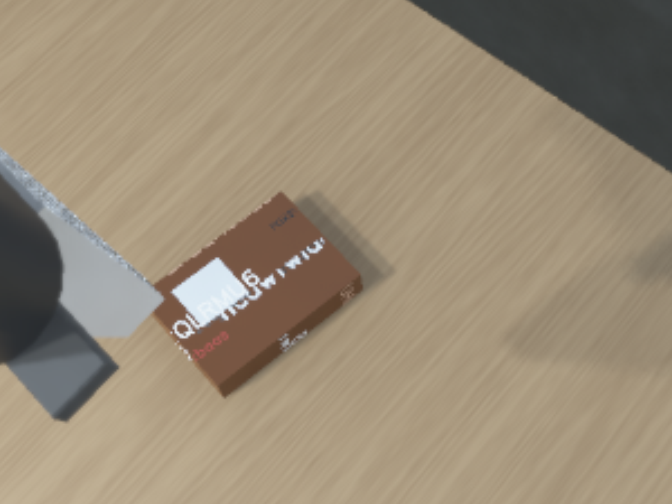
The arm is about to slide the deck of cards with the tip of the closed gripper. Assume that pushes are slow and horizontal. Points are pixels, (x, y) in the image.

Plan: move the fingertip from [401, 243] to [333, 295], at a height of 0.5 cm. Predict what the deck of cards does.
It slides, and turns clockwise by about 15° (seen from above).
